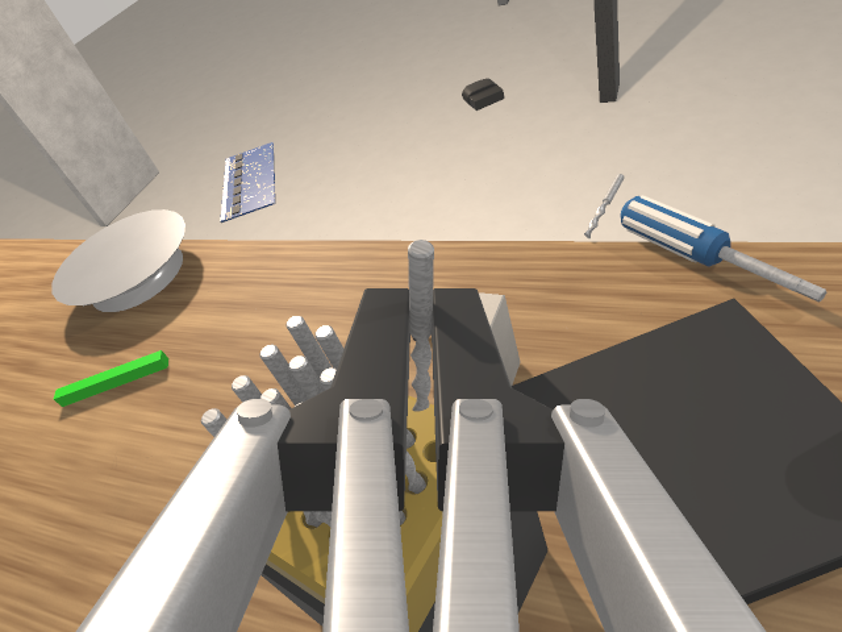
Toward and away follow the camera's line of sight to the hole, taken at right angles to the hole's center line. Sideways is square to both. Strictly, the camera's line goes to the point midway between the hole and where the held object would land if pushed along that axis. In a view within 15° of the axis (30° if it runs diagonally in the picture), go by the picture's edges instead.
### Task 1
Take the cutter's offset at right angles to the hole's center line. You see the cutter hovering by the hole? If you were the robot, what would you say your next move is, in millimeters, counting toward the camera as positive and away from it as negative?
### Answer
+1.4 mm
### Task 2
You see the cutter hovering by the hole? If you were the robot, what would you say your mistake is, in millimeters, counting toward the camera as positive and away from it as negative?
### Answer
-1.4 mm
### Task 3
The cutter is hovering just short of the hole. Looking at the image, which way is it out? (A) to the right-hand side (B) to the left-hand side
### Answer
A
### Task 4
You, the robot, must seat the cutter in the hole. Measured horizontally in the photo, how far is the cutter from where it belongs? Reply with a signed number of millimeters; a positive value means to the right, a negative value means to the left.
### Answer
+1.6 mm
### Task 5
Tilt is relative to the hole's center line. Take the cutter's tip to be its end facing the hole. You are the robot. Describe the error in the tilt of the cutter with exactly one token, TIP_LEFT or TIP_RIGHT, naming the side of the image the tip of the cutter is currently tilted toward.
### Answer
TIP_LEFT
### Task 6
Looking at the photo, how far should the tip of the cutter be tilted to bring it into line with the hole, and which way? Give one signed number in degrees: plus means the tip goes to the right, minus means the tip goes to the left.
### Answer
12.3°
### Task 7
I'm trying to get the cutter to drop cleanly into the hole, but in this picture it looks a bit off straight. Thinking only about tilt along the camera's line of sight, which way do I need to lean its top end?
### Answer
Away from the camera
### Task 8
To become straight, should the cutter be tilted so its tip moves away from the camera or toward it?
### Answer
It should be tilted so its tip moves toward the camera.
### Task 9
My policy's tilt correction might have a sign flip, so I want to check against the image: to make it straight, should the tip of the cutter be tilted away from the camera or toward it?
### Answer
The tip should be tilted toward the camera.
